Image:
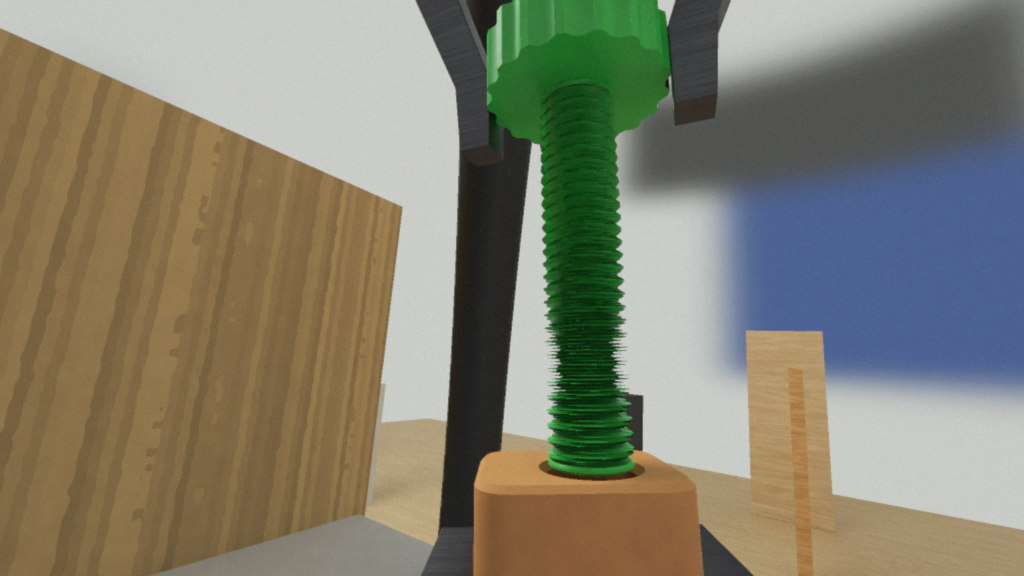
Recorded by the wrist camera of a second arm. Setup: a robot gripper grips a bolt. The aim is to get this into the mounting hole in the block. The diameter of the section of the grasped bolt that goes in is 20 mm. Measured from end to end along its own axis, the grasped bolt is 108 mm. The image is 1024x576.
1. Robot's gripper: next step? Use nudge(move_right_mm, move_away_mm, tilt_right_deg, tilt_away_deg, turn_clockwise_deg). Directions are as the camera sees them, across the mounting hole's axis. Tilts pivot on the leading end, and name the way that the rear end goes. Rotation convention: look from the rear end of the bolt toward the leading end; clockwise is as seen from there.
nudge(0.0, -0.1, 0, 0, 0)
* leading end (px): [590, 465]
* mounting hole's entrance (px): [590, 466]
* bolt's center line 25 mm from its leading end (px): [586, 354]
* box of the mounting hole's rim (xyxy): [545, 457, 637, 478]
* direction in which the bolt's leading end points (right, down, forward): [0.01, 0.98, -0.18]
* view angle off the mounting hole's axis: 78°
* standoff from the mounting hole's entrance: 0.2 mm
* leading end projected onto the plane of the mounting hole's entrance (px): [590, 466]
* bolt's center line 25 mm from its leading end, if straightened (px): [586, 354]
